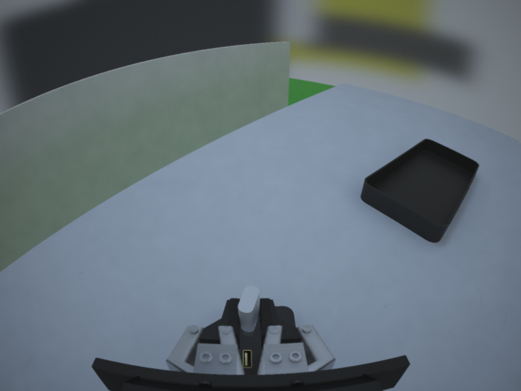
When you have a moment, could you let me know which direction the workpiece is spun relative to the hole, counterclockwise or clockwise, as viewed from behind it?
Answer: Clockwise

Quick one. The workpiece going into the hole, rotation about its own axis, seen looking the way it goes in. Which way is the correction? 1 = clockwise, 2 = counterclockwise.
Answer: 2

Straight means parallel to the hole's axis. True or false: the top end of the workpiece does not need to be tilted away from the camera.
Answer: False

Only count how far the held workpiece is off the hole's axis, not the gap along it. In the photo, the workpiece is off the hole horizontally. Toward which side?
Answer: The right side

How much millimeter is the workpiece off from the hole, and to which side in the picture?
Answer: 4.2 mm to the right

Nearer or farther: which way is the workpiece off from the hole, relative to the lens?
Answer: Farther

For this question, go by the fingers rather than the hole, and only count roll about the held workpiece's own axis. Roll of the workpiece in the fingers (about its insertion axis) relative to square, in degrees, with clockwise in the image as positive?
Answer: 18°
